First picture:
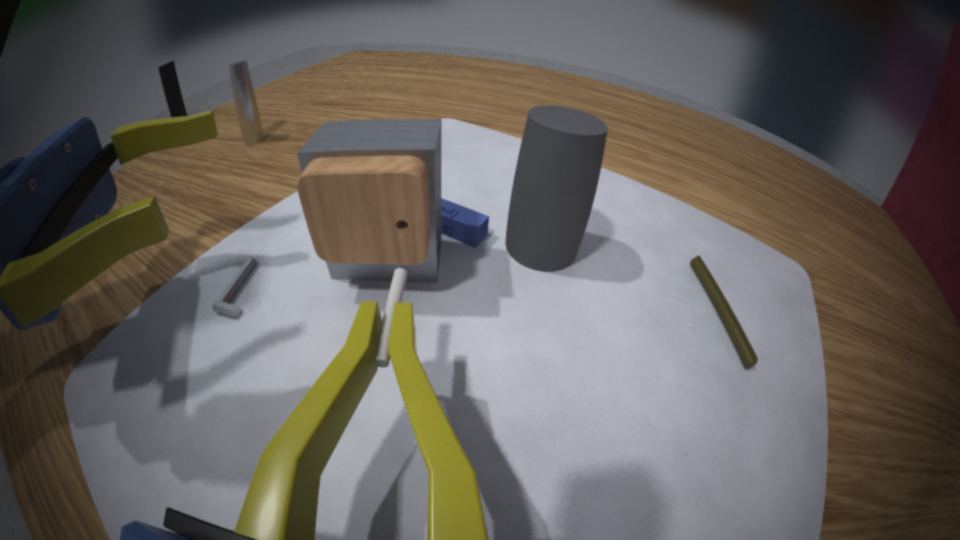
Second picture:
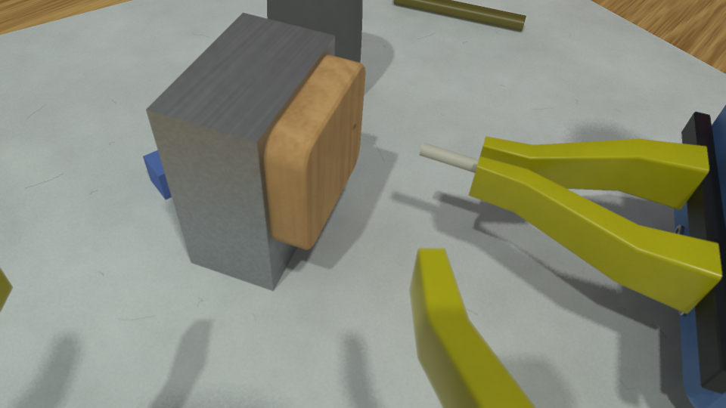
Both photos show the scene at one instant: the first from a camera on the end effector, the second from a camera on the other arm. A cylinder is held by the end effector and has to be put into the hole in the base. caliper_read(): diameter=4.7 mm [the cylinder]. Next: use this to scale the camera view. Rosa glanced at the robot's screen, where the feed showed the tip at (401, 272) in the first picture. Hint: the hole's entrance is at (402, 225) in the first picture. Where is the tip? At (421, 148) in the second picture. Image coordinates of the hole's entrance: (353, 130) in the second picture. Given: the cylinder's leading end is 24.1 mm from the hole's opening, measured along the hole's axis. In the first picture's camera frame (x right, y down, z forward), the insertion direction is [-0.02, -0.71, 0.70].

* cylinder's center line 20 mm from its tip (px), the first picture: (390, 318)
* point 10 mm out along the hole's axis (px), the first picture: (398, 241)
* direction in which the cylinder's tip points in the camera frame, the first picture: [0.01, -0.72, 0.70]
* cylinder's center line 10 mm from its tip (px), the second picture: (449, 157)
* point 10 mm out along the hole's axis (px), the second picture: (381, 138)
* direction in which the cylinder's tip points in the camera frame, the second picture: [-0.93, -0.32, 0.20]
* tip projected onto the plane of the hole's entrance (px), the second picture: (356, 130)
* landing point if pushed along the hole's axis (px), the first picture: (409, 230)

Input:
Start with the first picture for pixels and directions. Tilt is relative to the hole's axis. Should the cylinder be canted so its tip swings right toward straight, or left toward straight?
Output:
Left

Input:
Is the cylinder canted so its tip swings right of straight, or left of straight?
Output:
Right

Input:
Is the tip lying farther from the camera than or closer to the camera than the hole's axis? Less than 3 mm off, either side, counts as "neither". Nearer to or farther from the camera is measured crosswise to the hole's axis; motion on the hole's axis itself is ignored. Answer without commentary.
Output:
neither

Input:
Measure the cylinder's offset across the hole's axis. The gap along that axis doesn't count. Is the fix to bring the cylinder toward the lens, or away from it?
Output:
Toward the lens, 2 mm.
